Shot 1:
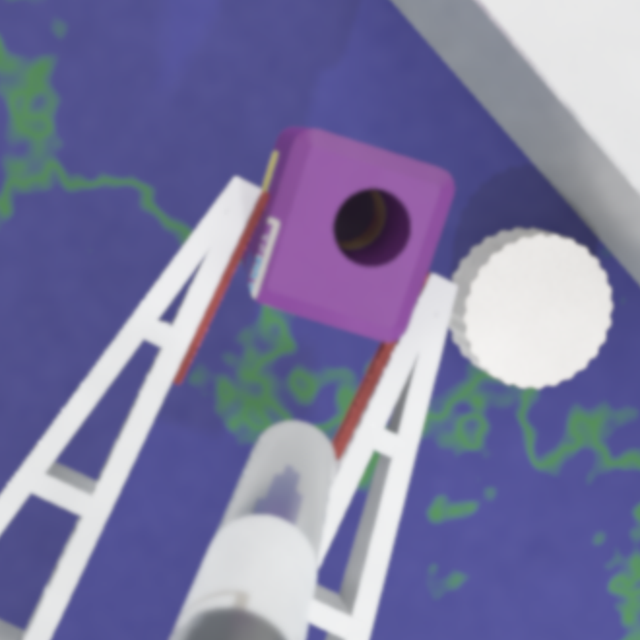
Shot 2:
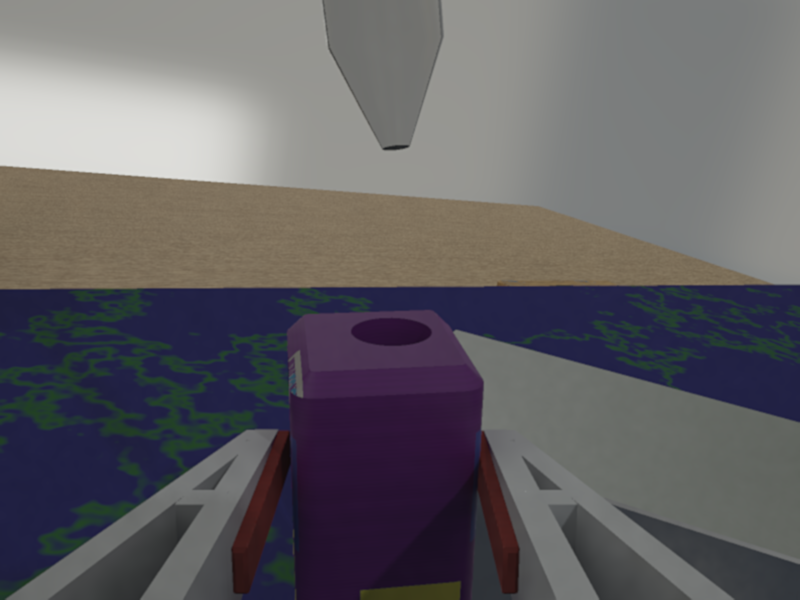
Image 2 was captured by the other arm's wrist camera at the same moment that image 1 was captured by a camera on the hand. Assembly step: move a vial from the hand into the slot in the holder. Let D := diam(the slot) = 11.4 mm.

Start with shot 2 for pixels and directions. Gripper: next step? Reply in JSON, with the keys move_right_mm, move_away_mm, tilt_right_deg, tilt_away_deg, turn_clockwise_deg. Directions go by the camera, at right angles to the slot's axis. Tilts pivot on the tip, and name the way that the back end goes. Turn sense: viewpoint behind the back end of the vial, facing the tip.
{"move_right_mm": -0.2, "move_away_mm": 28.4, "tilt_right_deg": 7, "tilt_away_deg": 4, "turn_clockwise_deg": 0}
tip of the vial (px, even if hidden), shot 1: [298, 445]
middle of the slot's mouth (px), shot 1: [372, 227]
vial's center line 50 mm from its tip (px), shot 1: [262, 563]
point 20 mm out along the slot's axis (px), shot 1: [389, 239]
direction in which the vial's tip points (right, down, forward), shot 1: [0.12, -0.22, 0.97]
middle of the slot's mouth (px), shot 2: [391, 331]
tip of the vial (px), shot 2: [395, 147]
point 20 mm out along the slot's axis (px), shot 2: [393, 189]
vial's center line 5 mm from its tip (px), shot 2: [390, 92]
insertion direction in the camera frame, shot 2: [-0.02, 0.95, 0.31]
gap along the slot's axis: 28.8 mm
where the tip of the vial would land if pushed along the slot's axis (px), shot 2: [391, 425]
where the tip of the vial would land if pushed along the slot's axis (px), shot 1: [285, 402]
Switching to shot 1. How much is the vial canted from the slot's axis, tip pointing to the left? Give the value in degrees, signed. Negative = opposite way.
-7.7
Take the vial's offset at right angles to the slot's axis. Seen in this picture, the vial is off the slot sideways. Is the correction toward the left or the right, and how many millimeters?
Toward the right, 12.3 mm
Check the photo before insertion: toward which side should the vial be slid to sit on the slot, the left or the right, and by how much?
The right, 12.3 mm
